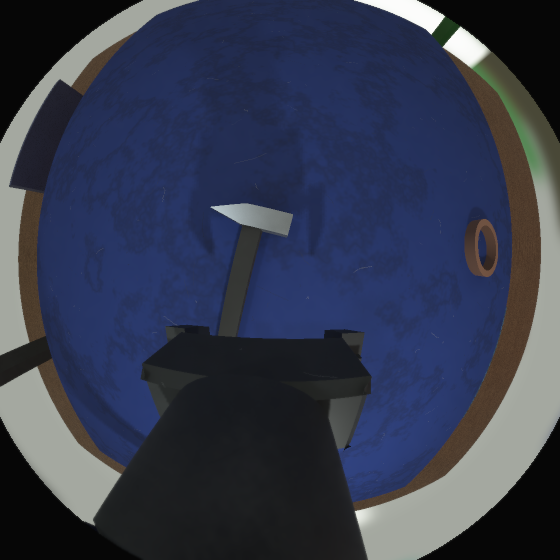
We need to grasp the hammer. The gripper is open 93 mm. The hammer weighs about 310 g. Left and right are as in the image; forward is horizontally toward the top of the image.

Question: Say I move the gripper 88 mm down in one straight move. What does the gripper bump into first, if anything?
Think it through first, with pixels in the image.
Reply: Path of the gripper's tip: (265, 335) to (270, 307)
Height above the table: 72 mm to -15 mm
After 56 mm, a finger hits the hammer at (227, 316).
Answer: The hammer
